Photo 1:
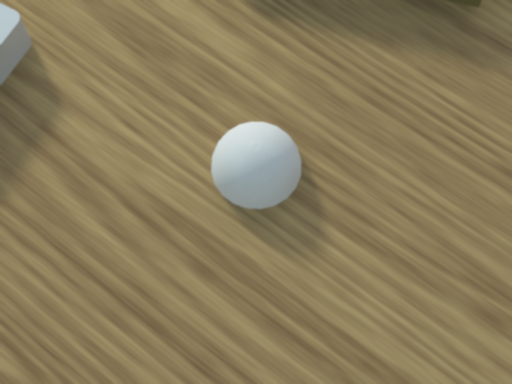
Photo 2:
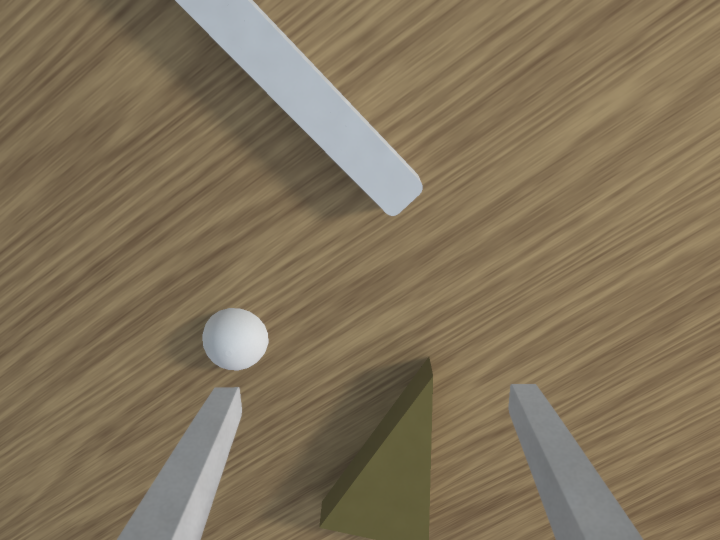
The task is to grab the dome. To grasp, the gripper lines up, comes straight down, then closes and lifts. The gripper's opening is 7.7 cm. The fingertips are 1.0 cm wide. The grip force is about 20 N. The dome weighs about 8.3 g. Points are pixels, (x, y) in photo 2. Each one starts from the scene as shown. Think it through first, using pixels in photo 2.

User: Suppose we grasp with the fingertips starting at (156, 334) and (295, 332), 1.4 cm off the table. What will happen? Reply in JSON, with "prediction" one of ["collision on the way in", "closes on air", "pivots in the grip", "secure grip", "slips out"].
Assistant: Way in: clear.
The fingers overlap it by 0.5 cm from their tips.
They meet a corner or a slope.
That's too steep for friction to hold.
Answer: {"prediction": "slips out"}

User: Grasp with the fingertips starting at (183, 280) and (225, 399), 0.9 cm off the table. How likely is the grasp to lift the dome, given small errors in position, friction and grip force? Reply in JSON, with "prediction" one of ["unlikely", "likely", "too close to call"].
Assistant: Way in: clear.
The fingers overlap it by 0.7 cm from their tips.
They only catch its edge, so the first finger pushes it aside.
Answer: {"prediction": "unlikely"}
